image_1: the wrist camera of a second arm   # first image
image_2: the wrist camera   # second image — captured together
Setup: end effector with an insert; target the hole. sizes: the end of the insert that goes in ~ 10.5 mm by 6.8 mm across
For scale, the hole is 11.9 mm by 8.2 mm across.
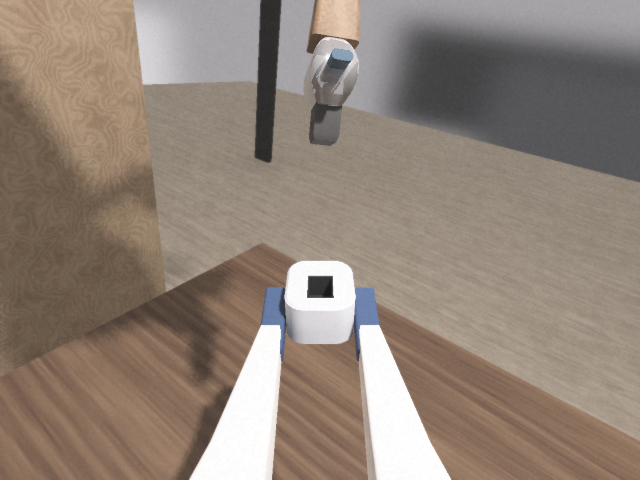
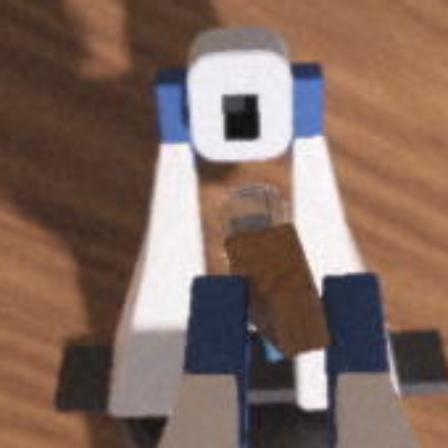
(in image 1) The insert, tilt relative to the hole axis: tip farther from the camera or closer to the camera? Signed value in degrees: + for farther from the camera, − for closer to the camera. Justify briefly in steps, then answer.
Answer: If it were straight, the insert would be seen about 75° from end-on
It's seen about 97° from end-on
Its back end leans 97 - 75 = 22° farther from the camera, so its tip points closer to the camera
So: -22
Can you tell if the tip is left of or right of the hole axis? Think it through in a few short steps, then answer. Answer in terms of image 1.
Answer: Tip at (322, 143), hole at (320, 286)
Gap along the axis ≈ 50.5 mm
Pushed straight in, it lands at (322, 288)
Its miss has a component of 1.8 px right
Scale that way ≈ 2.88 px/mm
Offset = 1.8 / 2.88 = 0.6 mm
So: right
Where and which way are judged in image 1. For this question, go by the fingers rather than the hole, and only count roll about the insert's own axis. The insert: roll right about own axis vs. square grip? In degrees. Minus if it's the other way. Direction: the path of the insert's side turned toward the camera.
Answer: +10
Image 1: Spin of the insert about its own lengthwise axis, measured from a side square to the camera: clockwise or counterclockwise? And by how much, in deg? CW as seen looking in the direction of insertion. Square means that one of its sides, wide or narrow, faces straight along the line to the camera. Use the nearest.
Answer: 8° counterclockwise
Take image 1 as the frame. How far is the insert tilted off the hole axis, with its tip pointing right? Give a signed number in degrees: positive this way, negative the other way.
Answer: -5
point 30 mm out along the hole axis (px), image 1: (320, 208)
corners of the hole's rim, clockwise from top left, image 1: (309, 275), (331, 275), (332, 297), (308, 297)
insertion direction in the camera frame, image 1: [0.00, 0.86, 0.51]
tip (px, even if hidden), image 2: (250, 240)
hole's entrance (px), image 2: (241, 117)
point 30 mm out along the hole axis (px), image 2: (244, 180)
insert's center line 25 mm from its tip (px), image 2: (267, 268)
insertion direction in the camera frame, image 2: [-0.02, -0.48, 0.88]
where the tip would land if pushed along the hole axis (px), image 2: (244, 123)
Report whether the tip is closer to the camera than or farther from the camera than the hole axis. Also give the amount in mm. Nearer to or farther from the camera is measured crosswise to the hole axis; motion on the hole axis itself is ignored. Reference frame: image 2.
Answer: 1.6 mm farther
